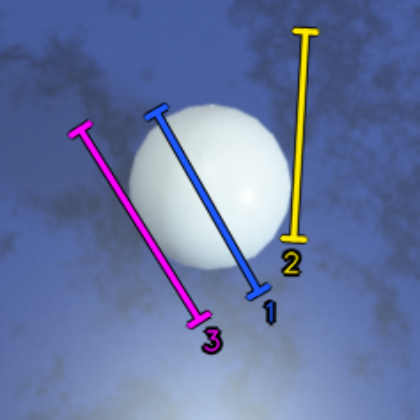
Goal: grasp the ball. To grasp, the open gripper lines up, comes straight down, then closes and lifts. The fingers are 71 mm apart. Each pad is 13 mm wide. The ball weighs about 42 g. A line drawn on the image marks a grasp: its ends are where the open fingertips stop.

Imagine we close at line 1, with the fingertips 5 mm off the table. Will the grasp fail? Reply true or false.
false
